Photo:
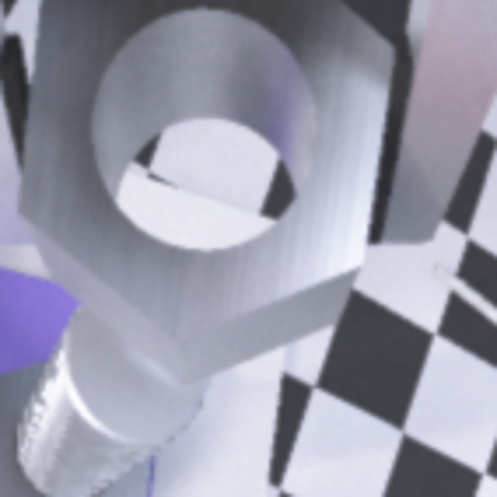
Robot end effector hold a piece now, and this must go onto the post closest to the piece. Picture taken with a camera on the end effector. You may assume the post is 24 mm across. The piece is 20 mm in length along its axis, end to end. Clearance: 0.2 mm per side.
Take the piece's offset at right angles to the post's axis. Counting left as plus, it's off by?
-5.2 mm
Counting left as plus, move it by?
5.2 mm
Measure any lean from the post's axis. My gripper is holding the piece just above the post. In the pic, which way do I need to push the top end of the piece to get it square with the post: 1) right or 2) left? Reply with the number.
1
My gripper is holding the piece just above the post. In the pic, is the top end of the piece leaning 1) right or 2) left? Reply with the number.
2
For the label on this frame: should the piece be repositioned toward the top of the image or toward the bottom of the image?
Bottom
